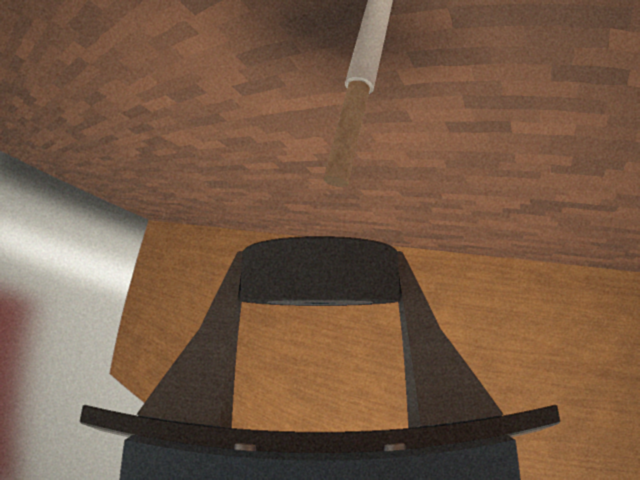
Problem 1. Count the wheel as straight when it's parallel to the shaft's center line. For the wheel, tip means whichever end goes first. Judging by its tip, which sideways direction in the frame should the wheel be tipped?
Right
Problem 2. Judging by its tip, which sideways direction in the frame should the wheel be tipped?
Right
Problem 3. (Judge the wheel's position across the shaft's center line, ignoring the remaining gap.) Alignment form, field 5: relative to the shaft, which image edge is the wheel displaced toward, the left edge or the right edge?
Right edge
